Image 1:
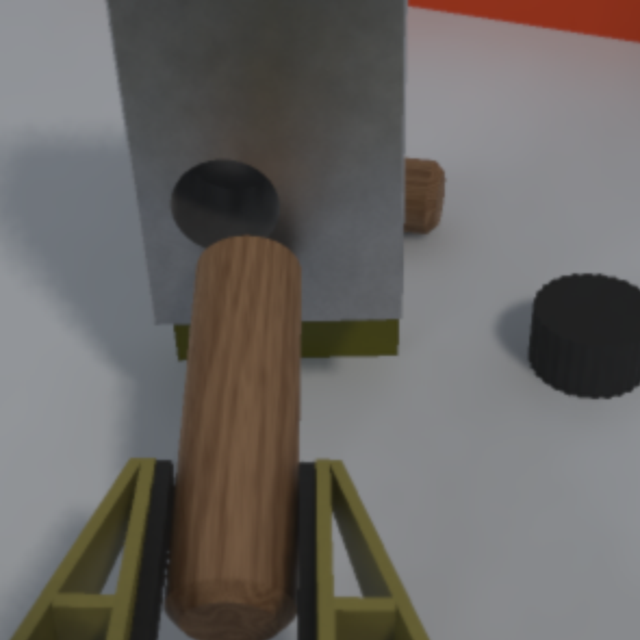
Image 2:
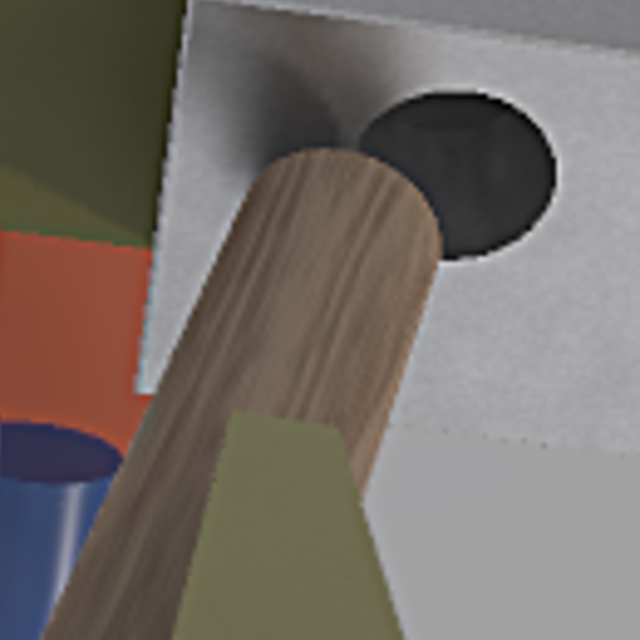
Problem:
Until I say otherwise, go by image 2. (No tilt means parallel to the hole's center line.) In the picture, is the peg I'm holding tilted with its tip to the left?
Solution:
No
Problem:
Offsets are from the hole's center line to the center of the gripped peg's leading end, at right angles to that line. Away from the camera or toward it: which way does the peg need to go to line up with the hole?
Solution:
toward
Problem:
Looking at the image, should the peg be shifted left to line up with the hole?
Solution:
No
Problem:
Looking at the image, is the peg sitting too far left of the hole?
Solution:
Yes
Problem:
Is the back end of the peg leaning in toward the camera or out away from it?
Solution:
toward
